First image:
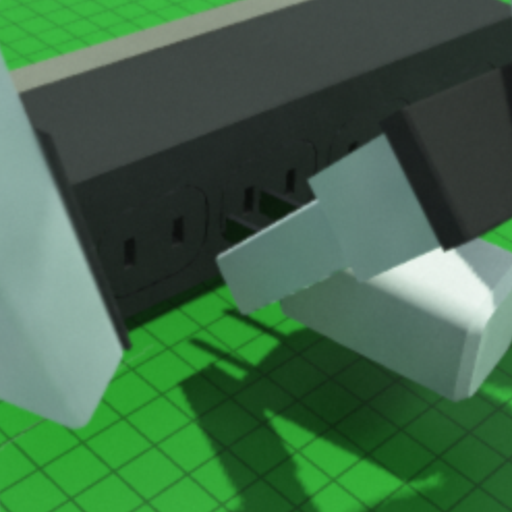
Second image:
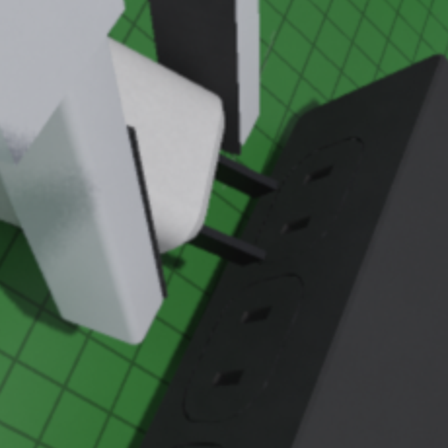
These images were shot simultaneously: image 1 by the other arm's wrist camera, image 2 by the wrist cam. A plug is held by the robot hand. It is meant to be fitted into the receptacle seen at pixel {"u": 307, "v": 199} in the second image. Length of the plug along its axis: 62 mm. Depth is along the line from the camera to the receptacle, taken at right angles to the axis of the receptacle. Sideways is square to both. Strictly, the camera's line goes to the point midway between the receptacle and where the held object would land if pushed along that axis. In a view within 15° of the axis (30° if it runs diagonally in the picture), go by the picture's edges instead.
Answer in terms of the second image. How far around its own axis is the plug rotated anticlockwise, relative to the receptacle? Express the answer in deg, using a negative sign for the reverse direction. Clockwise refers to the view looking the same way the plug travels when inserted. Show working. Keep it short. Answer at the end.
Across its leading end, its midline runs from [254, 264] to [268, 187]
Matched to the receptacle, that would run from [254, 264] to [268, 187]
So it's rolled about 0°
So: 0

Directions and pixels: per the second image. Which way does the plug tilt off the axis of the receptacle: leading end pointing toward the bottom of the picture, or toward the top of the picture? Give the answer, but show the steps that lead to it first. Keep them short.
Leading end at [261, 225]
20 mm back along its center line: [162, 179]
If it were straight, that would be at [175, 150]
The difference has a component of 30.3 px toward the bottom of the picture
At about 6.31 px/mm, that's 30.3 / 6.31 = 4.8 mm
Its tail end leans asin(4.8 / 20) = 14° that way, so its leading end points toward the top of the picture
So: Up

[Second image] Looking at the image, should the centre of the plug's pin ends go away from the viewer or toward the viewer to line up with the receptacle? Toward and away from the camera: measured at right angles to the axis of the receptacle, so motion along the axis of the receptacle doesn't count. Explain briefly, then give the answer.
The second image: leading end at [261, 225], receptacle at [307, 199]
The first image: leading end at [243, 212], receptacle at [154, 242]
Let g be the gap along the axis, d the offset away from the second image's camera, and s the offset downward in the second image
s ≈ 8.8 mm
In the second image it looks 2.7 mm out along the axis: 0.9 g + 0.44 d - 0.01 s = 2.7
In the first image it looks -17.3 mm across the axis (down is positive): 0.96 d - 0.29 s = -17.3
Solving: g = 10.6 mm, d = -15.4 mm
So: Away

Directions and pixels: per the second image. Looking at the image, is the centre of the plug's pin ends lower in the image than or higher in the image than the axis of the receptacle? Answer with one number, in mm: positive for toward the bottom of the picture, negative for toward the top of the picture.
8.8

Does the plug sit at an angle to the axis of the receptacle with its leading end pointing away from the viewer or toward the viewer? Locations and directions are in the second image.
Away
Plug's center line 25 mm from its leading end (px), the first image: [341, 258]
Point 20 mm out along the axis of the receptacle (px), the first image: [210, 289]
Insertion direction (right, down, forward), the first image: [-0.67, -0.42, 0.61]
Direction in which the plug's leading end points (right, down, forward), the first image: [-0.84, -0.35, 0.40]
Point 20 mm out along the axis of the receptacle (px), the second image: [233, 132]
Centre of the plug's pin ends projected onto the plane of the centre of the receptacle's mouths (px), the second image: [303, 261]
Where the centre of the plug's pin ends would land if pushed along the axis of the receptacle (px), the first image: [214, 189]

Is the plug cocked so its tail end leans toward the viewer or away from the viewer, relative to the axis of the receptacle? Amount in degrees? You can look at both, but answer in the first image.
12° away

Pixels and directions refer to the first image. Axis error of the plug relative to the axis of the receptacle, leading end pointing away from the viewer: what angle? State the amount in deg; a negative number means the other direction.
-12

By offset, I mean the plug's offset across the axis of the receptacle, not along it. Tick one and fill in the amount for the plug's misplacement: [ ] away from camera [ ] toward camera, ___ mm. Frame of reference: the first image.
Away from camera, 4.8 mm
